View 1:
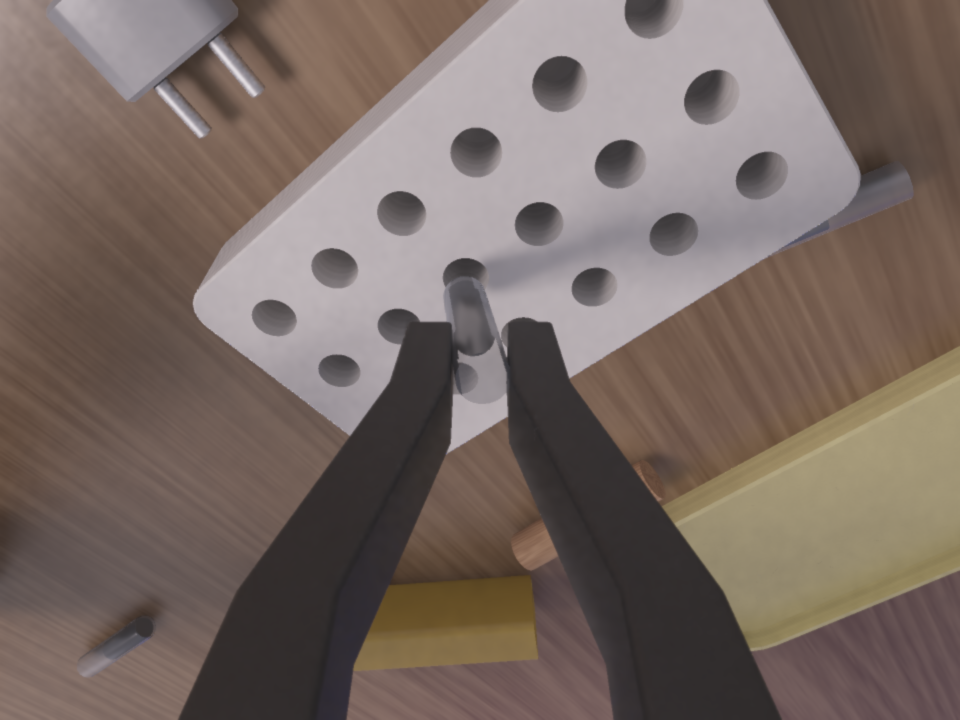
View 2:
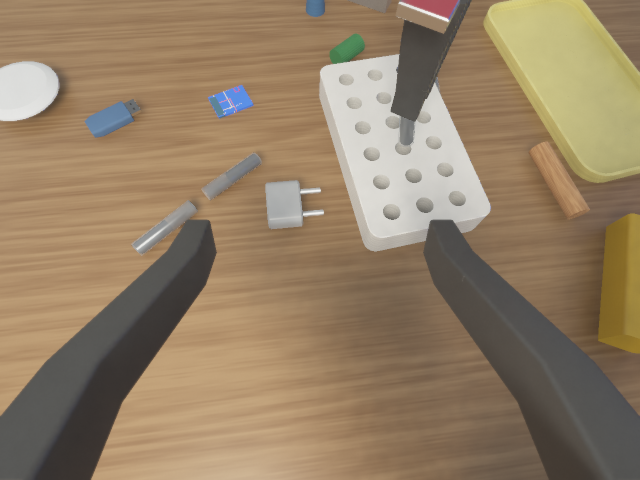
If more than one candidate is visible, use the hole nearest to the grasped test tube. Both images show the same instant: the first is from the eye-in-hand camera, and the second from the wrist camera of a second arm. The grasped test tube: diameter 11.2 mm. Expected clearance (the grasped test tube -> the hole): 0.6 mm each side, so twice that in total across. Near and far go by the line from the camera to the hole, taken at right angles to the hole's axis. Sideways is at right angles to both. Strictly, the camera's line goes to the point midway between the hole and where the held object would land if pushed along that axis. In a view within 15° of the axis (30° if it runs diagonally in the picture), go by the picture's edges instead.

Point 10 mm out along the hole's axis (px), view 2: [406, 139]
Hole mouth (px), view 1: [465, 278]
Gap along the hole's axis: 7.9 mm
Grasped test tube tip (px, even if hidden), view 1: [464, 295]
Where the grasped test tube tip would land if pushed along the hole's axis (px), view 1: [464, 279]
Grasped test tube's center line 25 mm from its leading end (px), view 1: [472, 331]

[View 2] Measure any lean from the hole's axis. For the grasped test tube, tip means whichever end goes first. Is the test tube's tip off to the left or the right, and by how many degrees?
The right, 13°

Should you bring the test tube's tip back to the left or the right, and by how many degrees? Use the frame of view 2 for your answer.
The left, 13°

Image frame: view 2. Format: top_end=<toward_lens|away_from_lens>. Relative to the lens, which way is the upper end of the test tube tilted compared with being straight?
top_end=away_from_lens

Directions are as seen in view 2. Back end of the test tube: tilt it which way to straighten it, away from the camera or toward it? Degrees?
Toward the camera, 7°
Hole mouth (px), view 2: [403, 148]

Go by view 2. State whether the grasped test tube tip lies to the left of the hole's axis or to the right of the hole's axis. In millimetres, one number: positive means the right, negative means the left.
0.5

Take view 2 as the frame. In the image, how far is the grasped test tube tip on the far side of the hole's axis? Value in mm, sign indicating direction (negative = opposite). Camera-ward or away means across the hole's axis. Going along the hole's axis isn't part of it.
-0.3
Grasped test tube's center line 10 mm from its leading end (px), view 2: [406, 131]
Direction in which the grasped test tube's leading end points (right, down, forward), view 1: [-0.09, -0.40, 0.91]
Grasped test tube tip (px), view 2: [406, 142]
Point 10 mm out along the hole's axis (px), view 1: [465, 298]
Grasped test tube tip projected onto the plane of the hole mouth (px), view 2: [403, 148]
